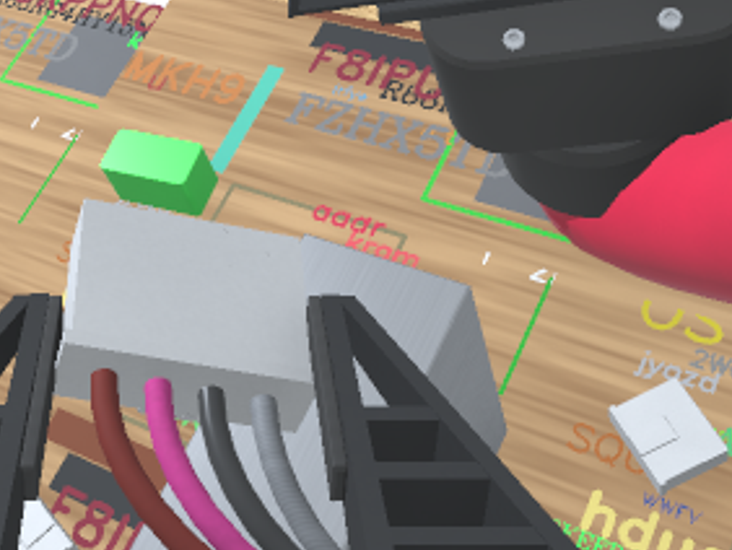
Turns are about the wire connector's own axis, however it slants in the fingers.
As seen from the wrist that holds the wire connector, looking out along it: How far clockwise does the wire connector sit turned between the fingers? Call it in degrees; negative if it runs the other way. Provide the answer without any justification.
+14
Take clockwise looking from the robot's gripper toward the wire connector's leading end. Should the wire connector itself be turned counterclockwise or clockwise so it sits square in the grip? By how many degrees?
14 degrees counterclockwise
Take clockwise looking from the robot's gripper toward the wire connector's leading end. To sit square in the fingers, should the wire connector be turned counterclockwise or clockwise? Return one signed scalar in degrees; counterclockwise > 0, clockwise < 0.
+14
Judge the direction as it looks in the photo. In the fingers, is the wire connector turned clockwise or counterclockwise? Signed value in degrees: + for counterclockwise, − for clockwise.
-14
